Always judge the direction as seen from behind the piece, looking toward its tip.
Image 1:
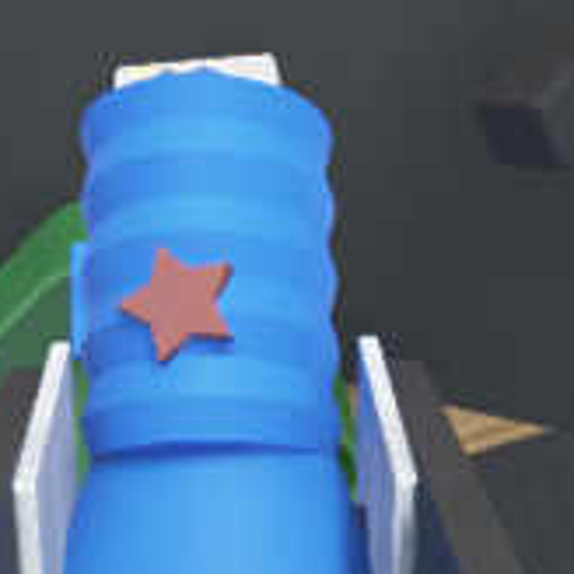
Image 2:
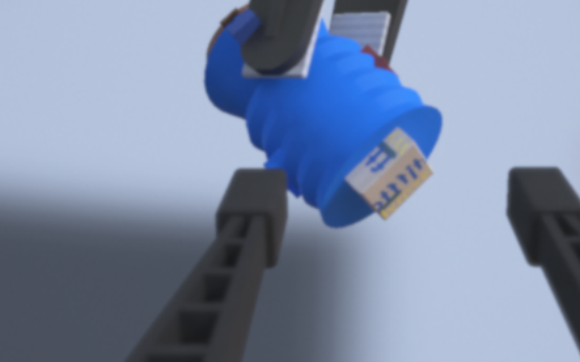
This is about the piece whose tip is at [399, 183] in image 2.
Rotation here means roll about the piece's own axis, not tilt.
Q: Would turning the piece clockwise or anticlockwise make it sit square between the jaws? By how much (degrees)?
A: 8° clockwise
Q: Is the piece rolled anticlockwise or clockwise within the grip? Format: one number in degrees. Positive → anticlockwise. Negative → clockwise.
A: 8
